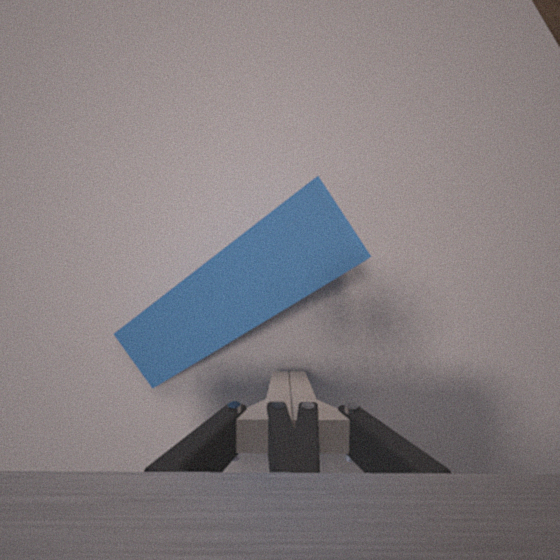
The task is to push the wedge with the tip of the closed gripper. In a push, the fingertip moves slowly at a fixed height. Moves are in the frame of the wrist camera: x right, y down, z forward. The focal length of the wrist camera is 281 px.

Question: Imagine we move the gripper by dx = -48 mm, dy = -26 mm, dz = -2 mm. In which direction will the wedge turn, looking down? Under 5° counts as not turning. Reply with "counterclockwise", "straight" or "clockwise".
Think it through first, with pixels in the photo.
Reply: The push goes from [288, 383] to [186, 329].
In the photo, it goes mostly left.
The center of mass is at [254, 278].
The push's line passes below the center of mass.
Pushing left, below the center of mass, turns it clockwise.
Answer: clockwise

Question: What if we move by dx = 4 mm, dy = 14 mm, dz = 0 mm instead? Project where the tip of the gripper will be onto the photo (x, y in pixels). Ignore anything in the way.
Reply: [297, 413]
